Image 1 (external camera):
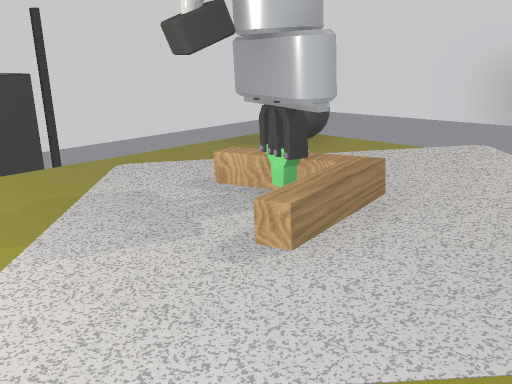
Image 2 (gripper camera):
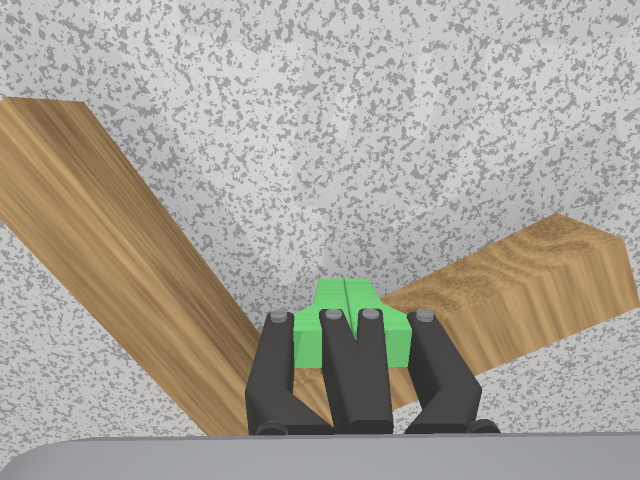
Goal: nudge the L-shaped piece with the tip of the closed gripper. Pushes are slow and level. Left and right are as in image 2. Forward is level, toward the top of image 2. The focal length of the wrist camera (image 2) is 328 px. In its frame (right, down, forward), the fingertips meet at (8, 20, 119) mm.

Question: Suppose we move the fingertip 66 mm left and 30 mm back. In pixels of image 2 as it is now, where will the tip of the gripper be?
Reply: (172, 363)

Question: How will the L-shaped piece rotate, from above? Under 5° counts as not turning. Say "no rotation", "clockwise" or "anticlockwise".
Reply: no rotation

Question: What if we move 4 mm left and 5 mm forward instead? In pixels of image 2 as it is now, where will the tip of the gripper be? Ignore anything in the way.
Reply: (333, 280)

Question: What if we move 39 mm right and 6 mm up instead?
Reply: (458, 302)

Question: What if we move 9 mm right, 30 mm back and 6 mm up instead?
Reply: (367, 372)
